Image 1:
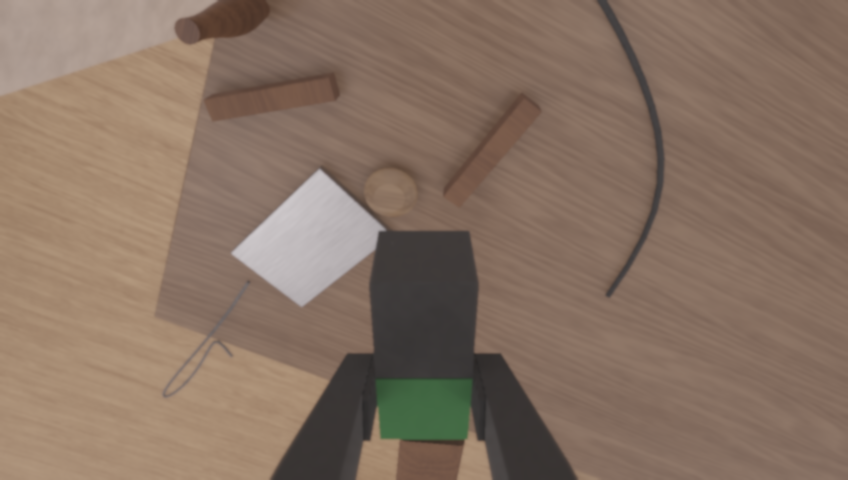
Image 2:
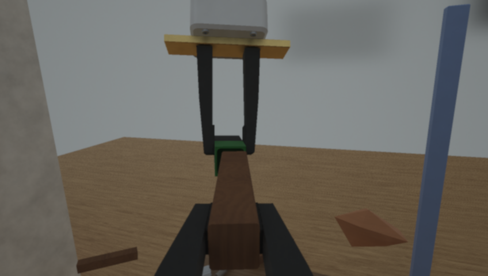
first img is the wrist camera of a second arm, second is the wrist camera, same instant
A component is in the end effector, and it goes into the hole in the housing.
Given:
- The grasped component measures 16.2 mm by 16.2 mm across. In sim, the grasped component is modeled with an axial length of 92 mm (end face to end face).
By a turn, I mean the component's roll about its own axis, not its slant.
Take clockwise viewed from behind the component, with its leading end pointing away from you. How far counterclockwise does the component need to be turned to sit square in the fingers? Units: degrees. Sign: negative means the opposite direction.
-1
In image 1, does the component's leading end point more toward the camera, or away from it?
toward
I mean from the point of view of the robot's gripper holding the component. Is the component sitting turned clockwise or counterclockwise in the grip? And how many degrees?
1° counterclockwise
